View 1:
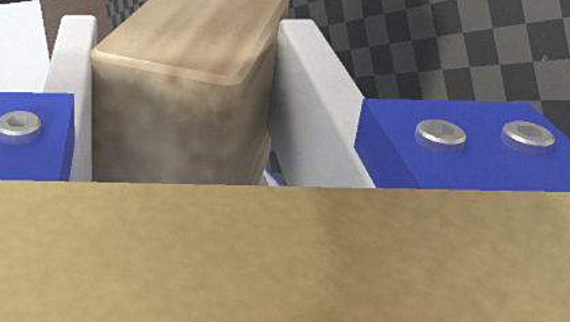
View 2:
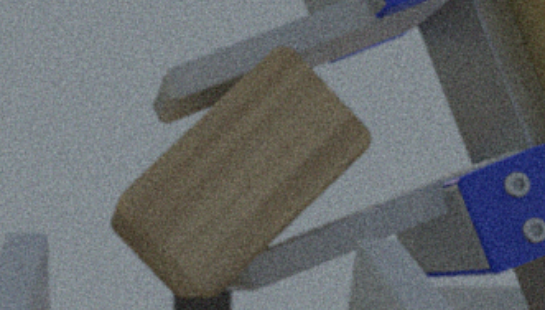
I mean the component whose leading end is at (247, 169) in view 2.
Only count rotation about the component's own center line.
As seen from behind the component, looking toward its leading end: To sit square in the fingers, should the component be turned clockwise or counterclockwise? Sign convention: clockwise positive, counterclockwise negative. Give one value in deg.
-22

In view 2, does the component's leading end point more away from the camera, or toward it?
Toward

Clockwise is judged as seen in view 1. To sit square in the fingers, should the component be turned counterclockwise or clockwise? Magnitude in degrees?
Counterclockwise, 22°

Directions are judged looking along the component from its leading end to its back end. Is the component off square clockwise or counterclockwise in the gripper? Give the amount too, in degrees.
Counterclockwise, 22°

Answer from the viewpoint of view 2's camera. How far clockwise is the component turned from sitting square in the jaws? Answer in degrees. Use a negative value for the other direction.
-22
